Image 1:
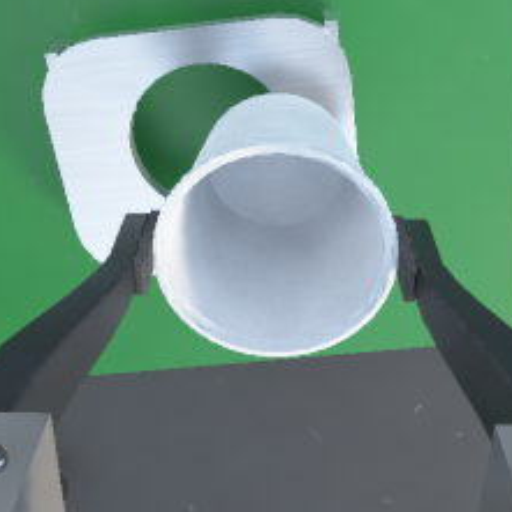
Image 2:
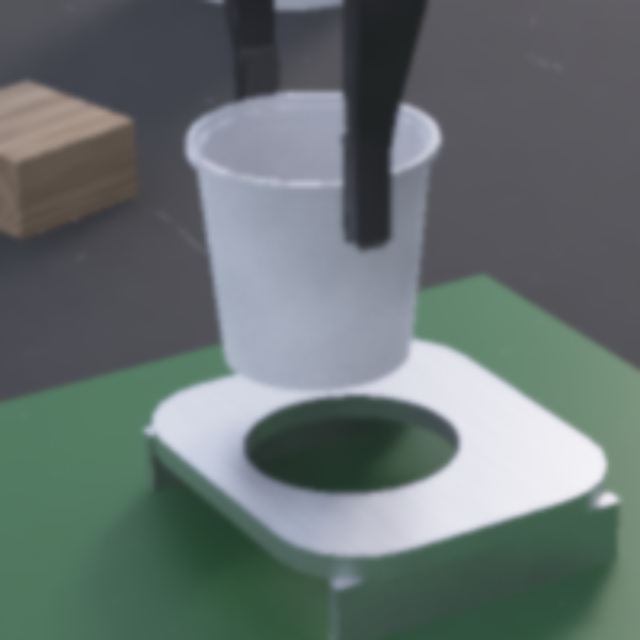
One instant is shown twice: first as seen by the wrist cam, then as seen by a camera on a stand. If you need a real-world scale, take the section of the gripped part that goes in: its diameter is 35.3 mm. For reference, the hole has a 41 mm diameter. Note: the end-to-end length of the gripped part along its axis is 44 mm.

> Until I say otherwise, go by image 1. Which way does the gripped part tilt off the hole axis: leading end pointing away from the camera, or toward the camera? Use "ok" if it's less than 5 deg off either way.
ok

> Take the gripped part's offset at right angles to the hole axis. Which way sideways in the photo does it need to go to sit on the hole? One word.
left
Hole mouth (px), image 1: [209, 141]
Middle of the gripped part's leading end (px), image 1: [277, 163]
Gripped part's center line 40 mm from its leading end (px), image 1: [275, 248]
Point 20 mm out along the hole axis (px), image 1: [201, 174]
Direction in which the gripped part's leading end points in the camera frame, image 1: [0.02, -0.44, 0.90]
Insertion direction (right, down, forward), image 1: [0.02, -0.44, 0.90]
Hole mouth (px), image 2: [351, 442]
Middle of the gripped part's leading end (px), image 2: [317, 350]
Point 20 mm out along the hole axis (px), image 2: [350, 345]
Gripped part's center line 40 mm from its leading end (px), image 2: [313, 155]
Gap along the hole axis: 11.4 mm
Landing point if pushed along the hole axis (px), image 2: [319, 404]
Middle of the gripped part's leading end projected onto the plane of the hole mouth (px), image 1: [277, 144]

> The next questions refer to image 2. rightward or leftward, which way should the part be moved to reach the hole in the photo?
rightward
